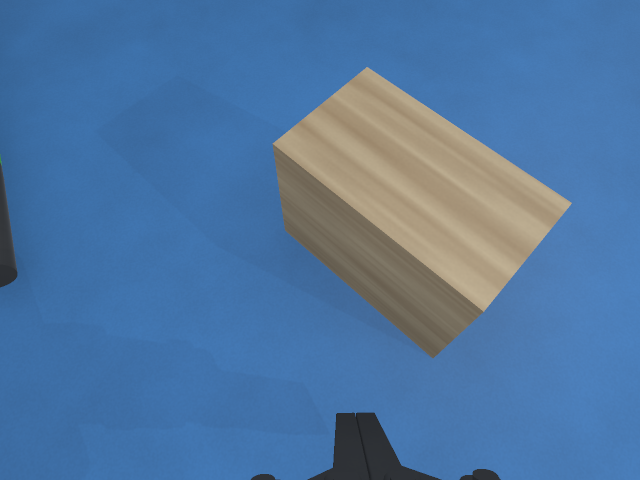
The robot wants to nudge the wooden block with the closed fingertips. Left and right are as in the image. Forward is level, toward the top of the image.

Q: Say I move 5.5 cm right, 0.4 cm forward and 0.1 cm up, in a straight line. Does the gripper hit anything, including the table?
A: No
